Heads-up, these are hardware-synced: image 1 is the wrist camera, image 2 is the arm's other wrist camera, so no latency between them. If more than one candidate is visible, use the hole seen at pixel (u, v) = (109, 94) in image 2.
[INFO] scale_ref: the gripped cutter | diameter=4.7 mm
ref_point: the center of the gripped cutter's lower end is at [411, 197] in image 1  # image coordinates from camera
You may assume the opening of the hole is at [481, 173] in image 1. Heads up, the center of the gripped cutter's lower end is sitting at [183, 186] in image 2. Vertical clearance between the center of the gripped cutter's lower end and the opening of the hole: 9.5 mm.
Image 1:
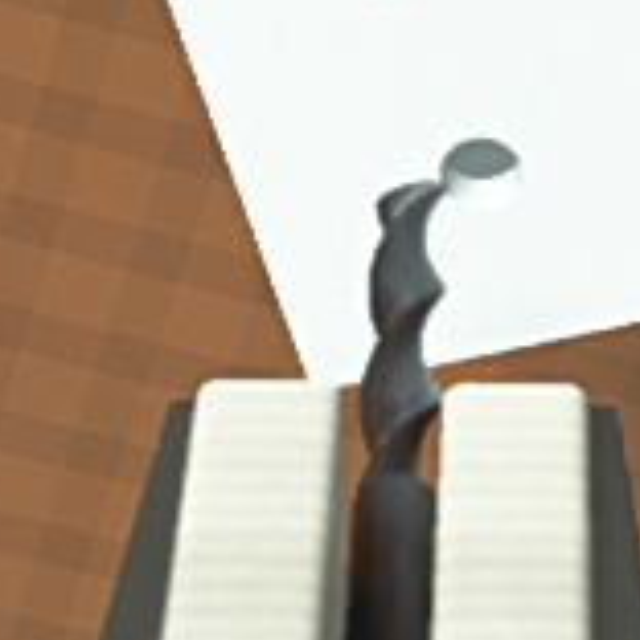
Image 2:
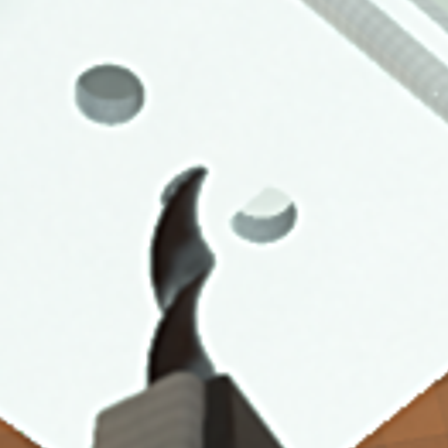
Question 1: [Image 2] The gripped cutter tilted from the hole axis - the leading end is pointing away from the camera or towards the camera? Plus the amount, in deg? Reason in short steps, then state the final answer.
If it were straight, the gripped cutter would be seen about 34° from end-on
It's seen about 37° from end-on
Its back end leans 37 - 34 = 3° away from the camera, so its leading end points towards the camera
Answer: Towards, 3 degrees
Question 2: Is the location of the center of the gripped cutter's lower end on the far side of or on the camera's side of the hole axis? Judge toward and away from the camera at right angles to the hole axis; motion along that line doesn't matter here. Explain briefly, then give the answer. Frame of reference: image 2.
Image 2: leading end at [183, 186], hole at [109, 94]
Image 1: leading end at [411, 197], hole at [481, 173]
Let g be the gap along the axis, d the offset away from image 2's camera, and s the offset to the right in image 2
s ≈ 5.7 mm
In image 2 it looks 5.9 mm out along the axis: 0.53 g + 0.85 d - 0.02 s = 5.9
In image 1 it looks 1.5 mm out along the axis: 0.53 g - 0.7 d - 0.48 s = 1.5
Solving: g = 9.5 mm, d = 1.1 mm
Answer: Far side
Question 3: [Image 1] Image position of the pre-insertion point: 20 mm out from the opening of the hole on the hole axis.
[476, 356]
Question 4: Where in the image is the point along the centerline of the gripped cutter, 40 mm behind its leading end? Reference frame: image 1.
[393, 600]
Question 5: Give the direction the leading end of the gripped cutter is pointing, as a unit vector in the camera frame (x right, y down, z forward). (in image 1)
[-0.03, -0.51, 0.86]
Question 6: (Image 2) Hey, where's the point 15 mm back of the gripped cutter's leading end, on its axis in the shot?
[182, 323]
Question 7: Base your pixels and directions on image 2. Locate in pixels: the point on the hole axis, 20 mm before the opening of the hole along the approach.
[95, 255]
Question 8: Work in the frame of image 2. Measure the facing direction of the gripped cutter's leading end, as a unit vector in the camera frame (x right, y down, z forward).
[-0.05, -0.63, 0.78]
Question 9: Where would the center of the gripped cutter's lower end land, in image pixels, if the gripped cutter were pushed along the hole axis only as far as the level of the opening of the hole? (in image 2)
[186, 112]
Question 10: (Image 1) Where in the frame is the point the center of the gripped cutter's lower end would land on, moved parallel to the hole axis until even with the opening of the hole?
[416, 115]
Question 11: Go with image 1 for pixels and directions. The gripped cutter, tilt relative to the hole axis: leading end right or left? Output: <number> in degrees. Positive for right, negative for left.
0
